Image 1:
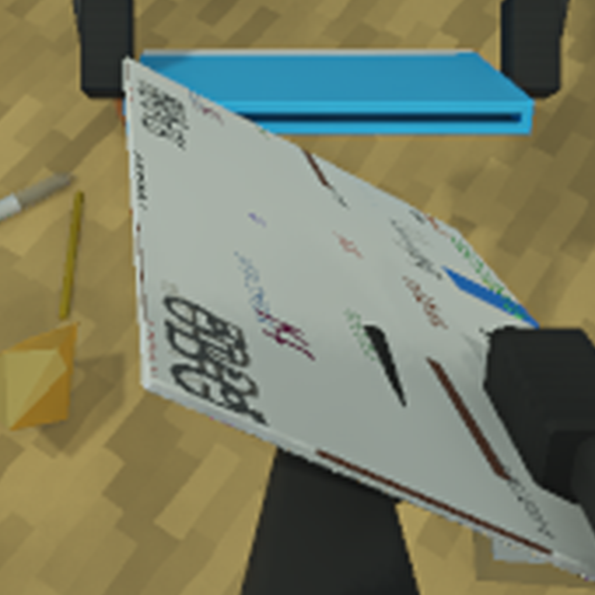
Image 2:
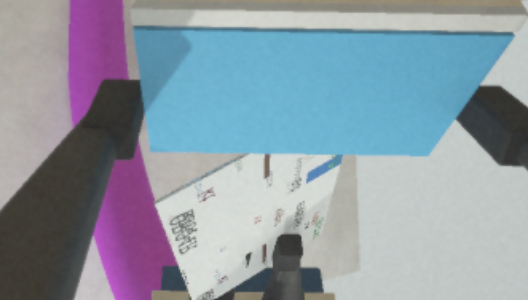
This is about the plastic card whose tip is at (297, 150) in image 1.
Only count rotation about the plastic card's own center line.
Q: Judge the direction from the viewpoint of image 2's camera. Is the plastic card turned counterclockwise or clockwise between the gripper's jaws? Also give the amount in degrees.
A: Counterclockwise, 29°
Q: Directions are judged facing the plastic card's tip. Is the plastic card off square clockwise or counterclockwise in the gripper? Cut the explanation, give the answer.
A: Counterclockwise
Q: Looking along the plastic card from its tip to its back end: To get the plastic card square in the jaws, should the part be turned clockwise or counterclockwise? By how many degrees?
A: Clockwise, 29°
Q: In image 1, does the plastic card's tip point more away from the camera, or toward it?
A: Away
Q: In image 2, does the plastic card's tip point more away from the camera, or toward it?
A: Toward
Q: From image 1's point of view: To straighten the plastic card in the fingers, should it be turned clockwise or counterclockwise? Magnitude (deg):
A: Counterclockwise, 29°
